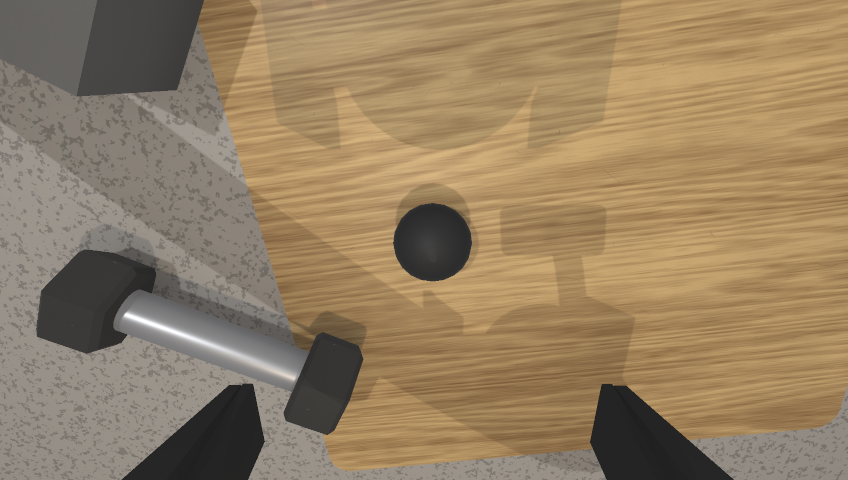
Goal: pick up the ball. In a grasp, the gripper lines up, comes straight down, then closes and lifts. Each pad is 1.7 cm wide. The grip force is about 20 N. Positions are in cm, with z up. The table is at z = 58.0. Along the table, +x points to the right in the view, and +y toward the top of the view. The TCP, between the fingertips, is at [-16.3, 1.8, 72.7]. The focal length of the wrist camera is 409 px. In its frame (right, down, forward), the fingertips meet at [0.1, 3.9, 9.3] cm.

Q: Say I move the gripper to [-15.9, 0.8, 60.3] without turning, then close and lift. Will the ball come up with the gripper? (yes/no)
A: yes

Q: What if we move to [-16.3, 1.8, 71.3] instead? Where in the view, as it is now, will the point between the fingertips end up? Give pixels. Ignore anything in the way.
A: [426, 369]

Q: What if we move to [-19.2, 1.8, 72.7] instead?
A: [299, 412]

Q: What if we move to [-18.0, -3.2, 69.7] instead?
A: [374, 457]
